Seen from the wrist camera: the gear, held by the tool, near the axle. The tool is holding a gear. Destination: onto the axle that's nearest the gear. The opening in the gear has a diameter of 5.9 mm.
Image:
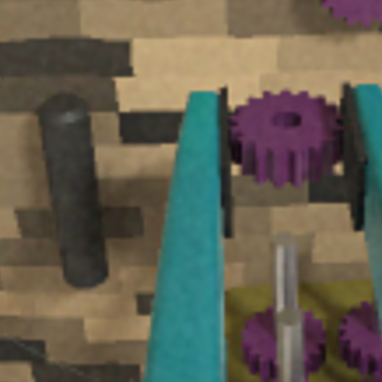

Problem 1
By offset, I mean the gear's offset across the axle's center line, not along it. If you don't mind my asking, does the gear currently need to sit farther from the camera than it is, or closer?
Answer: closer

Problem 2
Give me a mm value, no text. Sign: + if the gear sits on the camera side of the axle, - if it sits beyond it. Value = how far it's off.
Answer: -7.0
